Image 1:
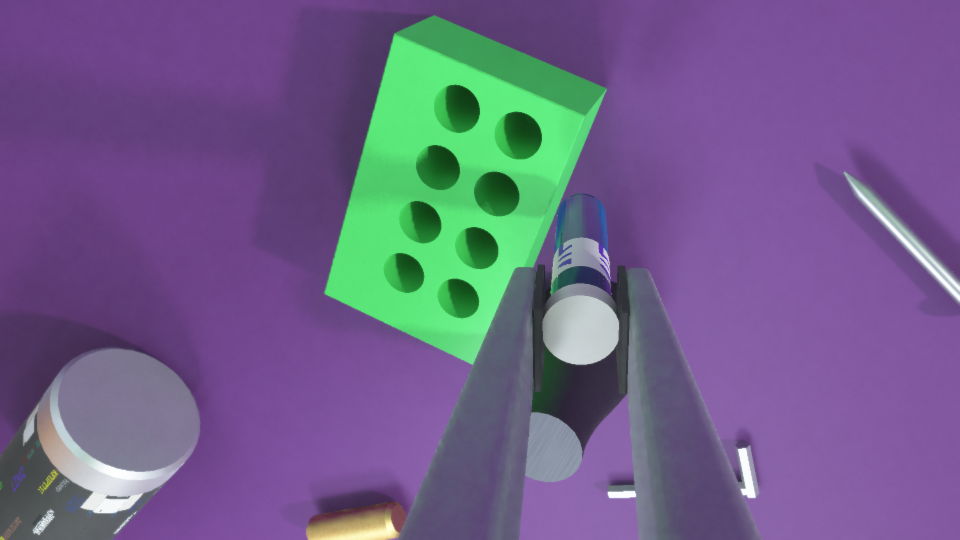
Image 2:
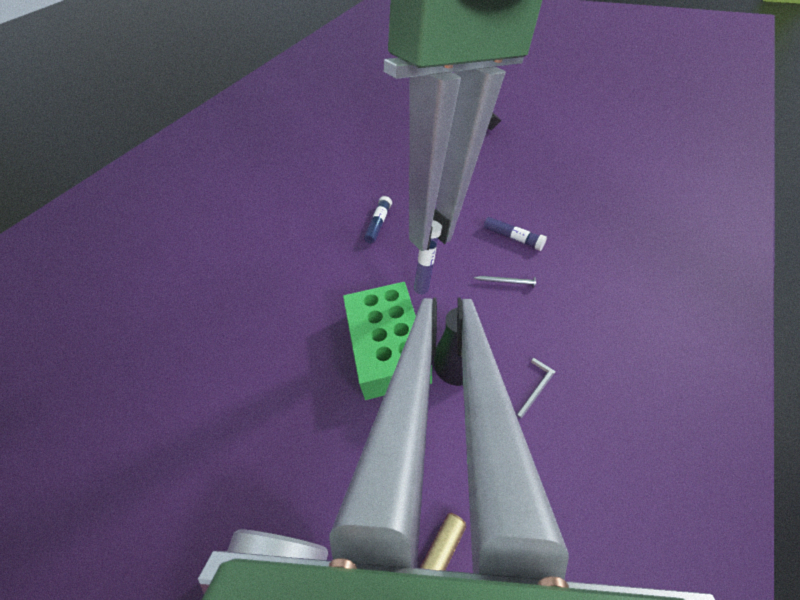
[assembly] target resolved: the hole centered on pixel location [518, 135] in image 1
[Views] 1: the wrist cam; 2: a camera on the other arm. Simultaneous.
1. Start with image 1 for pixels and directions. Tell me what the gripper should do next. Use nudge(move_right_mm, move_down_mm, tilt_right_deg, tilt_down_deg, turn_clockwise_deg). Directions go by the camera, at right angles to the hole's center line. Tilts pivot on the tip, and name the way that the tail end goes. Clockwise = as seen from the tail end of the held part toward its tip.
nudge(-19.9, -16.0, -12, 2, 0)
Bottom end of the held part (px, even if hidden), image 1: (581, 215)
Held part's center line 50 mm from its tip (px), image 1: (580, 301)
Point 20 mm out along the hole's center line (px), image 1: (495, 159)
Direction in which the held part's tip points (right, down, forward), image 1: [0.11, -0.41, 0.91]
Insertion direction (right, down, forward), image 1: [0.31, -0.41, 0.86]
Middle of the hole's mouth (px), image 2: (391, 295)
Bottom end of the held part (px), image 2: (421, 289)
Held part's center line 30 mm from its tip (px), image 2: (425, 261)
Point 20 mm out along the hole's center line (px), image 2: (389, 280)
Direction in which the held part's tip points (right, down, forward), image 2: [-0.08, 0.71, 0.70]
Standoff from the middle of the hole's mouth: 10 mm
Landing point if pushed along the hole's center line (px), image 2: (421, 297)
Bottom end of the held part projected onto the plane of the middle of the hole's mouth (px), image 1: (589, 201)

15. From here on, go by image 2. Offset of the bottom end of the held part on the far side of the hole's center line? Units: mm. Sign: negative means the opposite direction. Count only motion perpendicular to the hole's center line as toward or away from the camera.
-5

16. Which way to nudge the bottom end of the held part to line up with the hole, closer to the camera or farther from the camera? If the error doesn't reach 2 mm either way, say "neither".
Farther

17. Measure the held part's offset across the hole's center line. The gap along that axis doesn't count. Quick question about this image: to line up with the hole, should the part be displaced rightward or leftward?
It should be displaced leftward.

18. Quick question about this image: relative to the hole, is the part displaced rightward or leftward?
It's displaced rightward.
